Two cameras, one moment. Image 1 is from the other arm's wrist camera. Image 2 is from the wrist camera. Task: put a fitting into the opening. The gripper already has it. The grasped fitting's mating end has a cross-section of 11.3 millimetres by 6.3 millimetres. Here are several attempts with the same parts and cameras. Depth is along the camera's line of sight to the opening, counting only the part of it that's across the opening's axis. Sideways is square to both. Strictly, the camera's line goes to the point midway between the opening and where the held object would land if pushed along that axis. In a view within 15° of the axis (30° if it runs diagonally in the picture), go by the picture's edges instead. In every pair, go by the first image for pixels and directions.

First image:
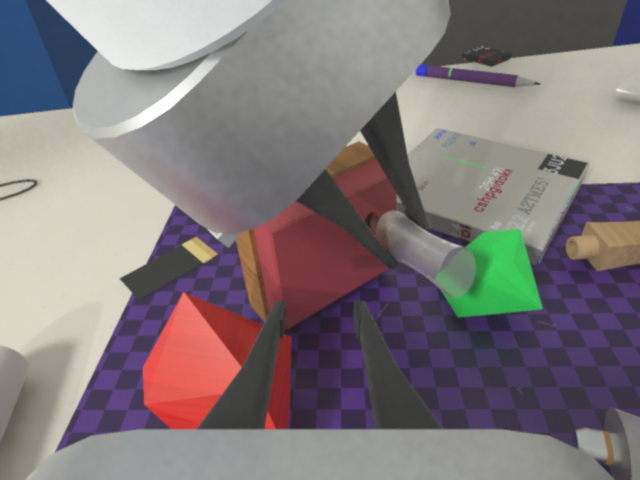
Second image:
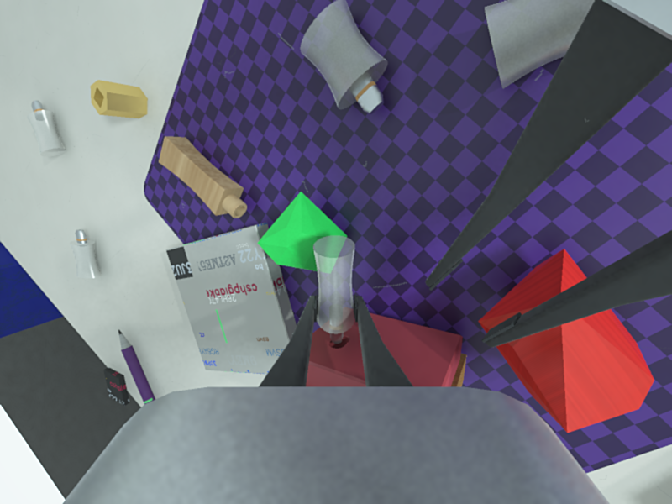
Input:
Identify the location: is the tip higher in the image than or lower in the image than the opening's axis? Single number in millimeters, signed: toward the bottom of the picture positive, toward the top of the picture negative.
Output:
-1
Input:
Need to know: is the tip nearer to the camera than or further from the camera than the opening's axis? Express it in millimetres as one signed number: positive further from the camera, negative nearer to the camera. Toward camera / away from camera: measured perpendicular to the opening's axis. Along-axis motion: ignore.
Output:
1
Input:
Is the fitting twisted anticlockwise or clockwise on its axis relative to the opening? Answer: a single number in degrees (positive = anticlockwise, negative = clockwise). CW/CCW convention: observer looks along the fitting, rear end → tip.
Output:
29
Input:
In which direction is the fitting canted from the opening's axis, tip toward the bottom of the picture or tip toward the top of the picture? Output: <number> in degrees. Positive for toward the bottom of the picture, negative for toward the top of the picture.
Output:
2
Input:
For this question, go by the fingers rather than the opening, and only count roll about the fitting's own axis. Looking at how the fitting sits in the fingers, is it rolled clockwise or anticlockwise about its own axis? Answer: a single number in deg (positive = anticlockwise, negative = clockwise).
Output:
0
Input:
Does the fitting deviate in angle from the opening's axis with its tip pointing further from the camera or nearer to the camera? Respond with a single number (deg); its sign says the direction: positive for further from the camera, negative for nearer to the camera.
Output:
3
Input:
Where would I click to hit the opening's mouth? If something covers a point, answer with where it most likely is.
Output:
[371, 223]
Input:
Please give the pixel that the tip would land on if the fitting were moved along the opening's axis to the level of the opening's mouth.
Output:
[373, 222]

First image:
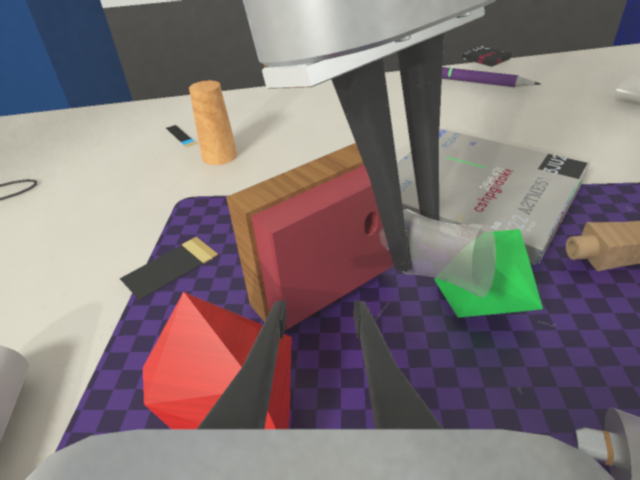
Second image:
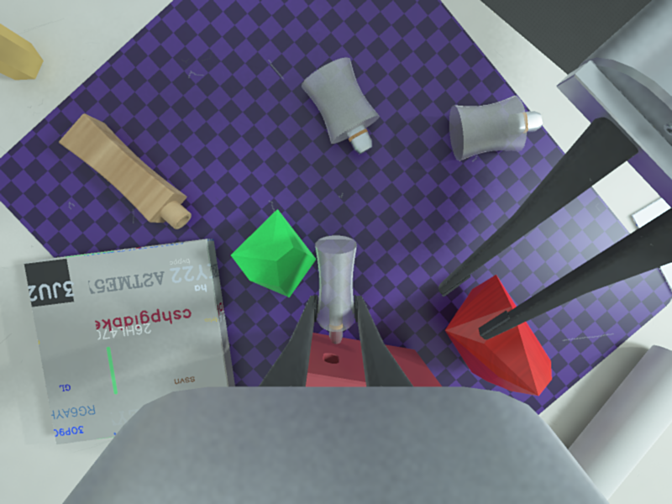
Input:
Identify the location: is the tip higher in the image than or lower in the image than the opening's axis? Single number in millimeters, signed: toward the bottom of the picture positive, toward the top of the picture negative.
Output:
2
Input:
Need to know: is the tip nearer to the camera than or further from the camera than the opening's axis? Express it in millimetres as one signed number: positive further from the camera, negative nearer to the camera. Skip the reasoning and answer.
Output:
1
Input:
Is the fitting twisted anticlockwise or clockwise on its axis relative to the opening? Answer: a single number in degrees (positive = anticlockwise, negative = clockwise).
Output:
0
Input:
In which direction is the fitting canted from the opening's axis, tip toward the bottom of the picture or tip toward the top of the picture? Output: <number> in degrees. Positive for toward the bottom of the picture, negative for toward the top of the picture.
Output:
16
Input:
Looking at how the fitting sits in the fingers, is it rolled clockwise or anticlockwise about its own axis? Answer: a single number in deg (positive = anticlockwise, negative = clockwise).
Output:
0
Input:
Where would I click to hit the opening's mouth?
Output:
[371, 223]
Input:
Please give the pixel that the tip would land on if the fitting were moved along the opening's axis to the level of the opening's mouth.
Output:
[369, 227]

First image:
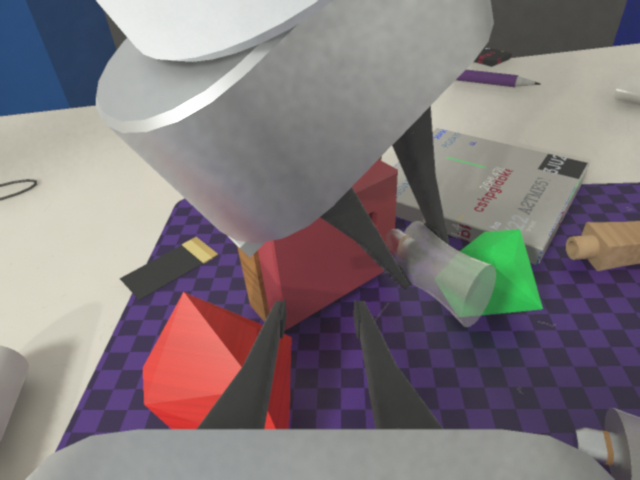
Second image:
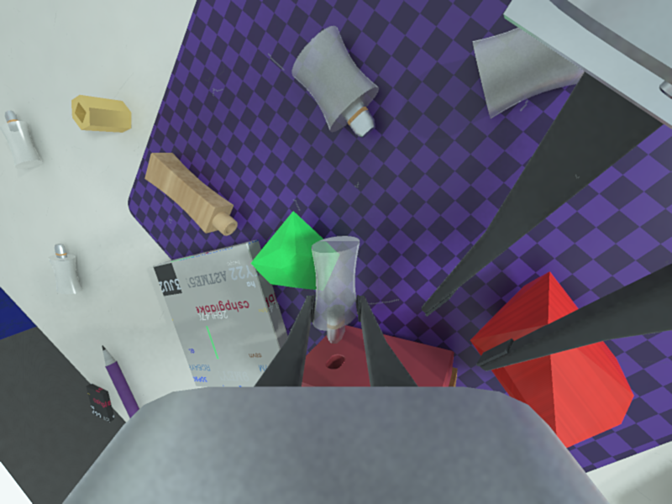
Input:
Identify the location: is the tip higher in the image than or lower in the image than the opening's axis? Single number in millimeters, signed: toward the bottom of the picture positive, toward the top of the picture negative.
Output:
0
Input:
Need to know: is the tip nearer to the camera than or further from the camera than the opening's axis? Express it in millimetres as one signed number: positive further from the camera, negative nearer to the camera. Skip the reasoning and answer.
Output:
0
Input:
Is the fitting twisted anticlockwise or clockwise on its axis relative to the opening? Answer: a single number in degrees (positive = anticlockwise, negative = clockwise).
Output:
0
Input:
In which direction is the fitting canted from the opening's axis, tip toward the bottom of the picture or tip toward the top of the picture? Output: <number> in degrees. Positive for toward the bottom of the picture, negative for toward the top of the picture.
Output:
0
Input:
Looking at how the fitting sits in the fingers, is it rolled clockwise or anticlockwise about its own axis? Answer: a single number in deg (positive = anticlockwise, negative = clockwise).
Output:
-26
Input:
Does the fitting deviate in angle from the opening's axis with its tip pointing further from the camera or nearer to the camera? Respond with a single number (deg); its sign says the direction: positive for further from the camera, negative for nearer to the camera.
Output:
0
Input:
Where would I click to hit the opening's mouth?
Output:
[371, 223]
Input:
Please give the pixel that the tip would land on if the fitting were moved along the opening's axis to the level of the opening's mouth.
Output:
[371, 224]

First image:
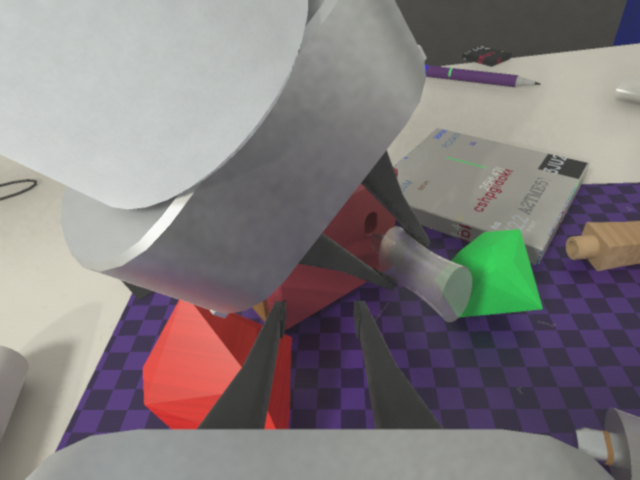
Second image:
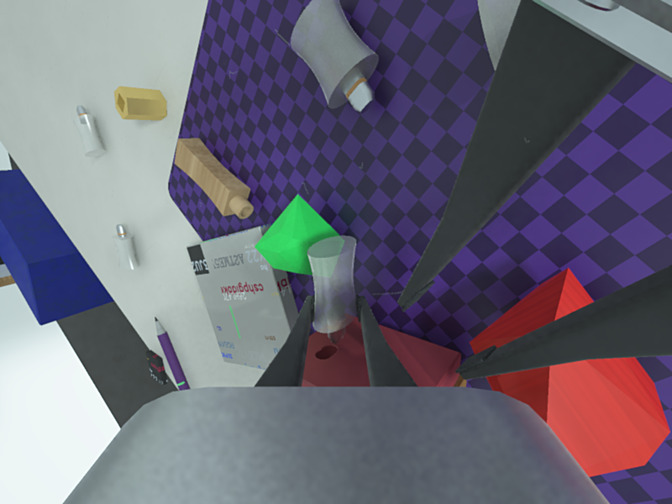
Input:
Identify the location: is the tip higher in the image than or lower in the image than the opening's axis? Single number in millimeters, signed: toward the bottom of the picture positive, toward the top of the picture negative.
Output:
5
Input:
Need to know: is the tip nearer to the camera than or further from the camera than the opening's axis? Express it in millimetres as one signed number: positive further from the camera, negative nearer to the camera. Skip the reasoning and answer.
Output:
6
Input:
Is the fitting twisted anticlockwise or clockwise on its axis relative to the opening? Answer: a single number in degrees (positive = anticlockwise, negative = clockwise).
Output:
11
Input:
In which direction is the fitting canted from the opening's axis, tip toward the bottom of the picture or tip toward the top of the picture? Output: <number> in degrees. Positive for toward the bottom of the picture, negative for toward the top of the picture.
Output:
1
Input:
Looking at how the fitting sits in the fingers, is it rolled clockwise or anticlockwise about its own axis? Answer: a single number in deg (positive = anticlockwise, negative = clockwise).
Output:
-26
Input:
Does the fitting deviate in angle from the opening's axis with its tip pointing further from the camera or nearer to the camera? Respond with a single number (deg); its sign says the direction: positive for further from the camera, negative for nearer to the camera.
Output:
1
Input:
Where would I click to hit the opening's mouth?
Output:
[371, 223]
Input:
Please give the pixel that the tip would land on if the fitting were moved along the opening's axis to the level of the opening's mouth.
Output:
[370, 237]
